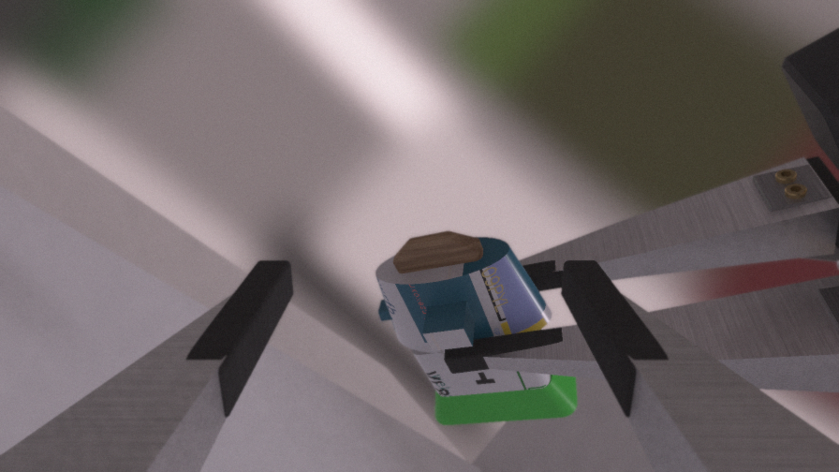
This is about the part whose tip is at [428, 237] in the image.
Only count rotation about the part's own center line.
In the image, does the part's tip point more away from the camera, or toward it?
Toward
